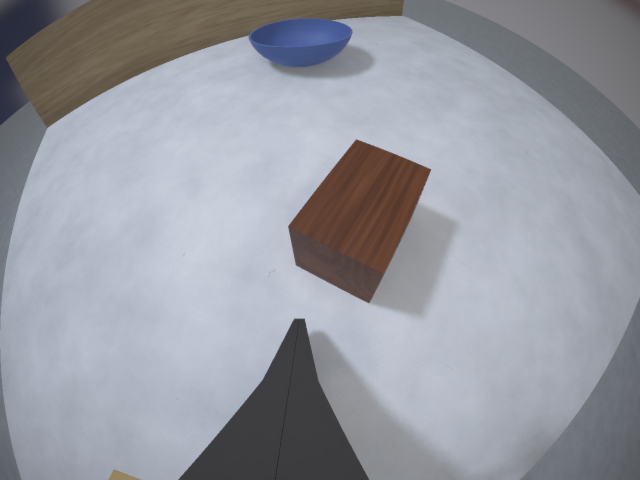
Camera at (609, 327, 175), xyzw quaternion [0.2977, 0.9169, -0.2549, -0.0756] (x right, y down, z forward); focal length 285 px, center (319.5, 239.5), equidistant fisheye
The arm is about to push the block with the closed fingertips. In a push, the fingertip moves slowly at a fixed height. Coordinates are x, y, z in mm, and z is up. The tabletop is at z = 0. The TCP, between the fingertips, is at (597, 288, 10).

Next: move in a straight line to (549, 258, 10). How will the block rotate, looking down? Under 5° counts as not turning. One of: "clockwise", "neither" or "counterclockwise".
clockwise
